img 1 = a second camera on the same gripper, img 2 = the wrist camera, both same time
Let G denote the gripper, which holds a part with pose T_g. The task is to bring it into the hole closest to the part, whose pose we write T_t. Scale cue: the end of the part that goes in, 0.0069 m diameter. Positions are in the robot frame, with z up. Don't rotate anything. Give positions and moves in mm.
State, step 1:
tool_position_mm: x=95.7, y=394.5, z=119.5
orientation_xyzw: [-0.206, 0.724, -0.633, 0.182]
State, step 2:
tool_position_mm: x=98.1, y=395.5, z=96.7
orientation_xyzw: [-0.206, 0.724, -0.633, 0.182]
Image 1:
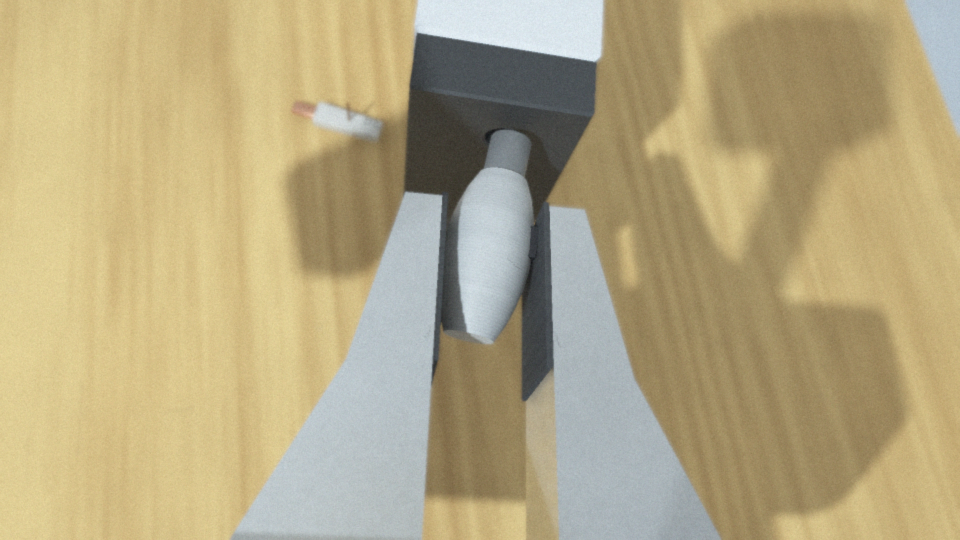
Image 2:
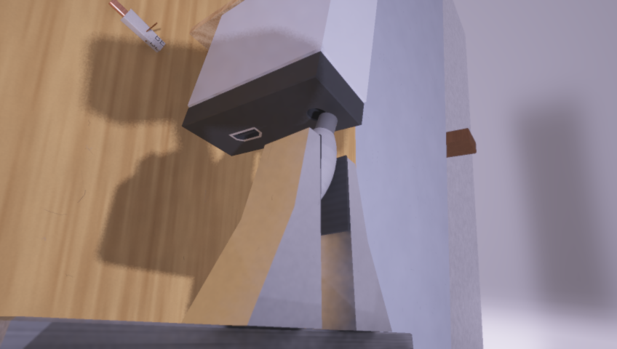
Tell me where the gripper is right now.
x=98.1, y=395.5, z=96.7
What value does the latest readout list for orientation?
[-0.206, 0.724, -0.633, 0.182]
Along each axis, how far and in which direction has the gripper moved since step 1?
x=2.4, y=1.0, z=-22.8
